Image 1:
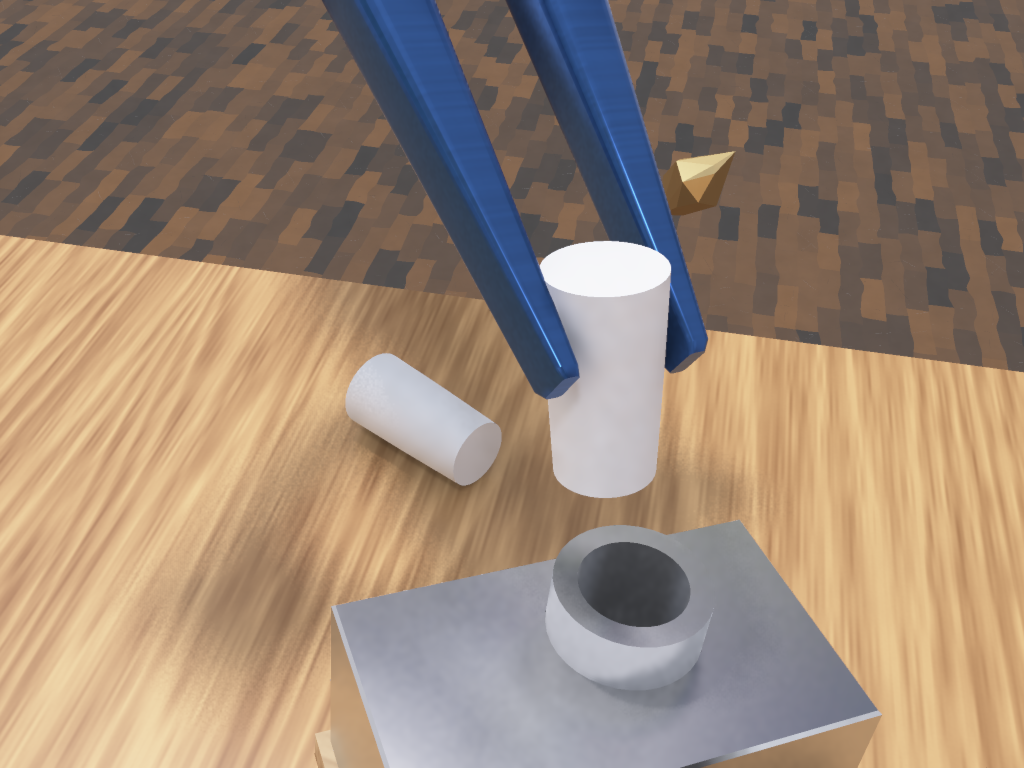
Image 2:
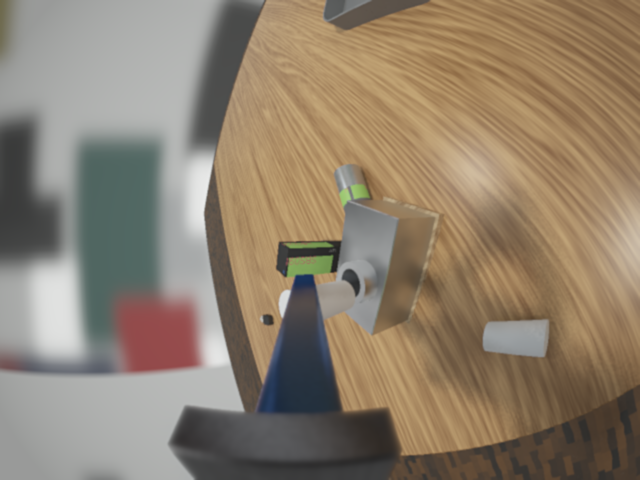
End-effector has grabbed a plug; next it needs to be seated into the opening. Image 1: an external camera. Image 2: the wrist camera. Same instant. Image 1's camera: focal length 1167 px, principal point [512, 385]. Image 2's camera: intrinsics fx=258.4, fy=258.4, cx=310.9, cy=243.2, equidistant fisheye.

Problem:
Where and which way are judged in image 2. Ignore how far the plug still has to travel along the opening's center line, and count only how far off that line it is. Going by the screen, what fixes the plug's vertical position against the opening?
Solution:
Bring it higher

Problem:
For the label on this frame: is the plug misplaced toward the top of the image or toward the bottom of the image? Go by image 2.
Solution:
Bottom

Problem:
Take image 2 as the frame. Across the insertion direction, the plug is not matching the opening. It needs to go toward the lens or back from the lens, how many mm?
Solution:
Back from the lens, 12.2 mm.

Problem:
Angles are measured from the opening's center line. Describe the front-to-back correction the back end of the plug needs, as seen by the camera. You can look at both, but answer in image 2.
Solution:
Leaning away from the camera

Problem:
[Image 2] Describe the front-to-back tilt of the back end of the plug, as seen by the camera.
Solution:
Leaning toward the camera

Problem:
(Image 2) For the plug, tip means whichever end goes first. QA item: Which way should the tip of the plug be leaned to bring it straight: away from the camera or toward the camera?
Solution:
The tip should be leaned 10° toward the camera.
